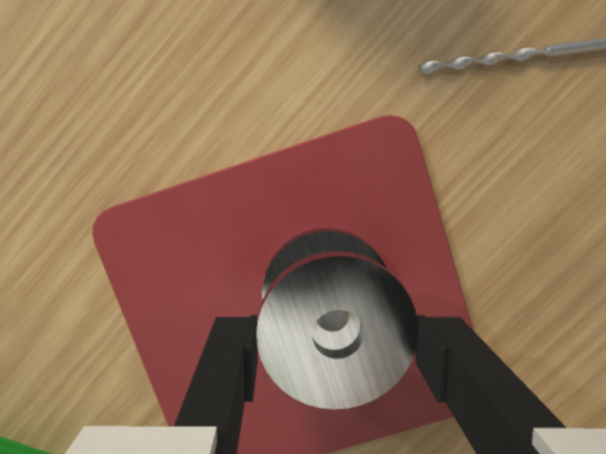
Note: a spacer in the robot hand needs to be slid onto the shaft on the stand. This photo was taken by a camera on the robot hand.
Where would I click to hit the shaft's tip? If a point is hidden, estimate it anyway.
(332, 318)
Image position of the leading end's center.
(334, 326)
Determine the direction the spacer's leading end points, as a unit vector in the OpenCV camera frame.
[-0.02, -0.15, 0.99]
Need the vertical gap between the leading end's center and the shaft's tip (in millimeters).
5 mm
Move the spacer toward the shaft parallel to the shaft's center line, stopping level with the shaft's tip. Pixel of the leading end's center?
(332, 318)
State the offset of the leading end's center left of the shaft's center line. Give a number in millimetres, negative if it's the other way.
0
